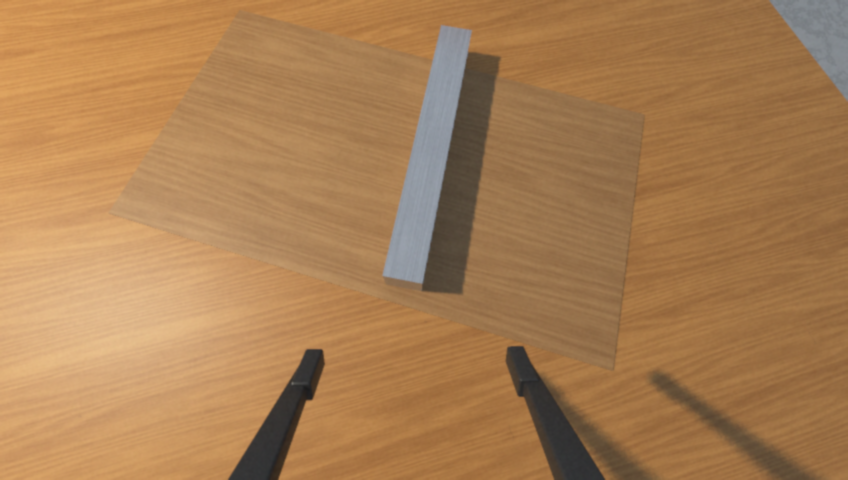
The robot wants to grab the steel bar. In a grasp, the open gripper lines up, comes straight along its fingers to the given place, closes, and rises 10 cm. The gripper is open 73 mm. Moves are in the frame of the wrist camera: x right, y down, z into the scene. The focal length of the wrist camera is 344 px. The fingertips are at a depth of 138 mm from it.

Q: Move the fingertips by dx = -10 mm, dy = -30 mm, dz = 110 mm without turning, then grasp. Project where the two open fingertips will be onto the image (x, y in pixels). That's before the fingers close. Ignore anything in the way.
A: [354, 263] and [456, 262]

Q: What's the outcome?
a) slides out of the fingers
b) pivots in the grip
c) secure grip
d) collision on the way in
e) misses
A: b

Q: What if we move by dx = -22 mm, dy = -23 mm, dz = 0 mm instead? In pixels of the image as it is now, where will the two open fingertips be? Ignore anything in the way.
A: [269, 298] and [451, 296]

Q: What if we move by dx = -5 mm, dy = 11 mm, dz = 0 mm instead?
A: [310, 383] and [492, 380]

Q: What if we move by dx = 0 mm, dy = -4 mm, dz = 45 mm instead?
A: [348, 320] and [486, 319]

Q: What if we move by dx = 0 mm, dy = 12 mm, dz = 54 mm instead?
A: [352, 344] and [482, 342]

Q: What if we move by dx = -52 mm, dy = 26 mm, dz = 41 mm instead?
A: [246, 379] and [387, 377]

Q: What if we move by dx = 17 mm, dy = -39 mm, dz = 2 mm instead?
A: [367, 259] and [546, 257]

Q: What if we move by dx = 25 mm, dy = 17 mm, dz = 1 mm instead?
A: [386, 399] and [566, 396]

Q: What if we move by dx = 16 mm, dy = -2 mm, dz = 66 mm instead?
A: [383, 315] and [506, 314]
